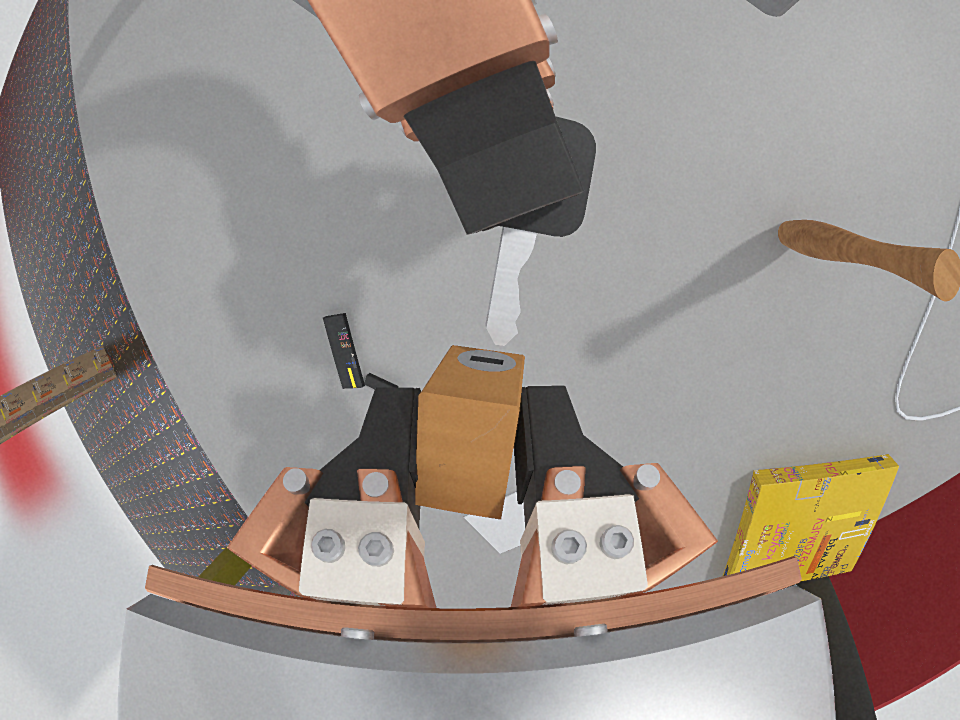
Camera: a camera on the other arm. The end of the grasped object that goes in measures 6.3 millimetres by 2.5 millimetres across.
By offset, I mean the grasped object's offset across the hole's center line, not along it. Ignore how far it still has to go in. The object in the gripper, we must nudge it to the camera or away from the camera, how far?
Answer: Away from the camera, 3.3 mm.
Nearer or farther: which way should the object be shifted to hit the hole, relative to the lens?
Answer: Farther
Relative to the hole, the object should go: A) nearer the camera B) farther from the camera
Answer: B
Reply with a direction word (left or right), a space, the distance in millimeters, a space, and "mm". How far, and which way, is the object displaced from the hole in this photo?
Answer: right 2.1 mm
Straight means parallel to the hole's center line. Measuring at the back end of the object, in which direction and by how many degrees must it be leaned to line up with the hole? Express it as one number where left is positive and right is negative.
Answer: +4°
